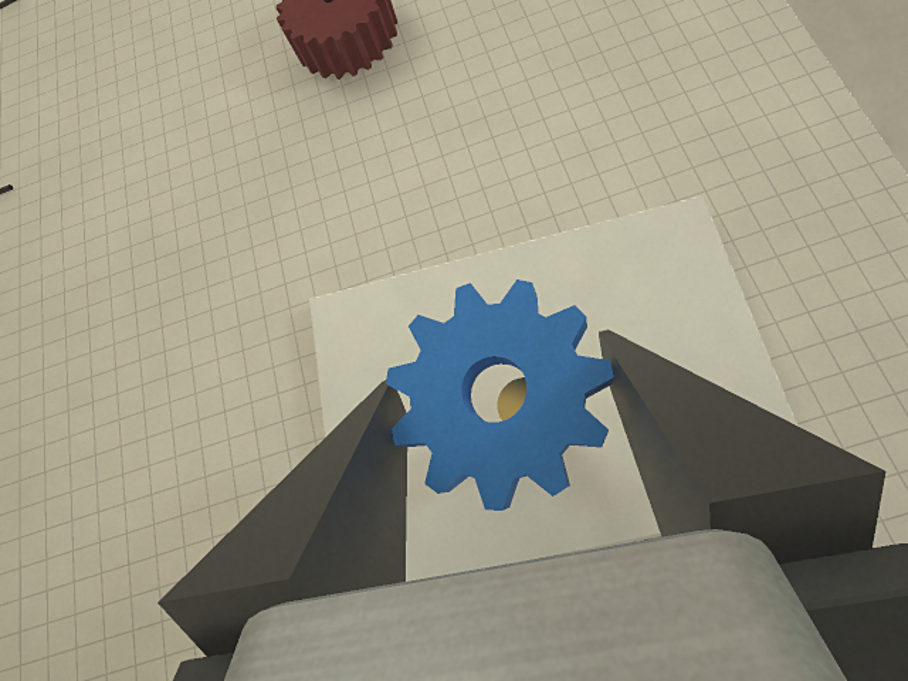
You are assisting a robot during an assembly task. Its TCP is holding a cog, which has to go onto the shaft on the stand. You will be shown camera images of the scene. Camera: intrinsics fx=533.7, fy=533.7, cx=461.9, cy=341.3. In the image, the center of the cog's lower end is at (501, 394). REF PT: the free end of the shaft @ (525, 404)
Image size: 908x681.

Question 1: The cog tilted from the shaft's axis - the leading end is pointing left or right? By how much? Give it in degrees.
right, 5°
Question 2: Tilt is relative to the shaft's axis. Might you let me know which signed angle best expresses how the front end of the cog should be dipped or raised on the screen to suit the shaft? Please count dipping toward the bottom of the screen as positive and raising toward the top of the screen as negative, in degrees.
+4°
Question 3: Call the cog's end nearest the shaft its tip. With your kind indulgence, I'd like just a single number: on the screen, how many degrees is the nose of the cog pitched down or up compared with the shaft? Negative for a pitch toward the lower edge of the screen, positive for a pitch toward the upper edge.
+4°
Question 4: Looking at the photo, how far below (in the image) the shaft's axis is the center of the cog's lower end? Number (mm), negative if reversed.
-1
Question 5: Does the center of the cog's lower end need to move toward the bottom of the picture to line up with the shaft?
yes
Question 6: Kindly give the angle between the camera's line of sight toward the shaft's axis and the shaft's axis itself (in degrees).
11°
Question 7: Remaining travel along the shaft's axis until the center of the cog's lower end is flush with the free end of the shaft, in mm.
Can't tell exactly from nearly end-on: probably 3 to 17 mm. A look from the side would help.
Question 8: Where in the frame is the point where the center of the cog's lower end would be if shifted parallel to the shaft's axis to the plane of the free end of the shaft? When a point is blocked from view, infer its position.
(503, 400)
